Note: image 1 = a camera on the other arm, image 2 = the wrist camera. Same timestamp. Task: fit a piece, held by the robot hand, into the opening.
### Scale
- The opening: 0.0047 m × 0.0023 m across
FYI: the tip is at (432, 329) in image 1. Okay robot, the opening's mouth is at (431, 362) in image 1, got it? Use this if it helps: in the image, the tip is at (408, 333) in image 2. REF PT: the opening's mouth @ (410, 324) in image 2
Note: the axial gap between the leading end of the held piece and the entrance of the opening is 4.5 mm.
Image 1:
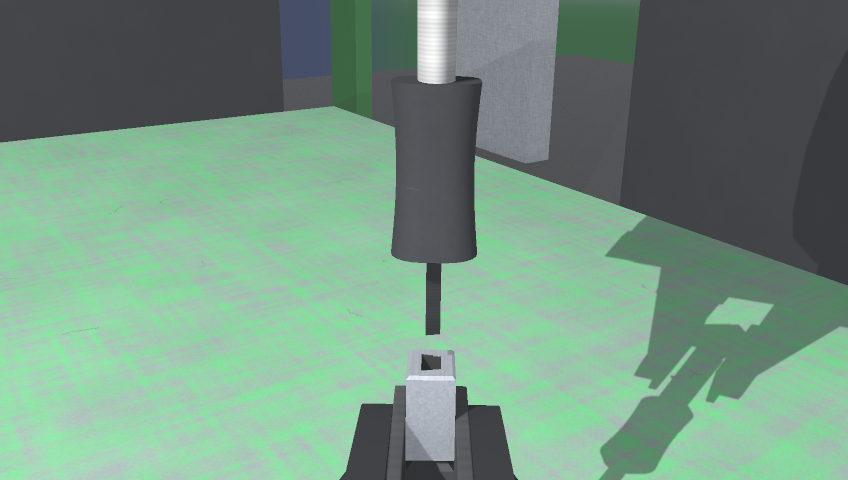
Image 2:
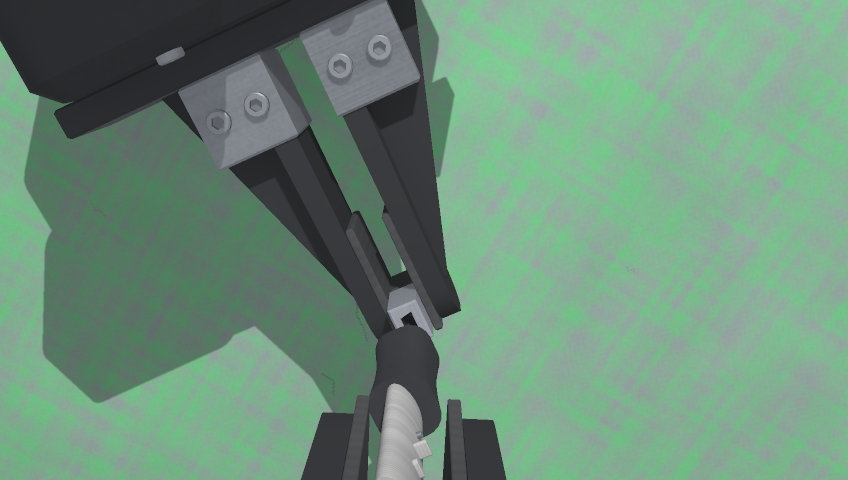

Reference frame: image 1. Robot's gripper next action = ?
It's lined up and straight, so guide it straight in.
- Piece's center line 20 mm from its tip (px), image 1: (435, 172)
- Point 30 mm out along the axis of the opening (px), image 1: (434, 126)
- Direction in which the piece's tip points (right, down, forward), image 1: [-0.01, 0.96, 0.28]
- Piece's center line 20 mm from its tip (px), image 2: (406, 379)
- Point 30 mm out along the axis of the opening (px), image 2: (406, 393)
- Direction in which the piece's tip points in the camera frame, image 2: [0.00, -0.27, 0.96]
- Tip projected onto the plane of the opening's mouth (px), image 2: (409, 324)
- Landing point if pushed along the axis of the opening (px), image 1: (432, 362)
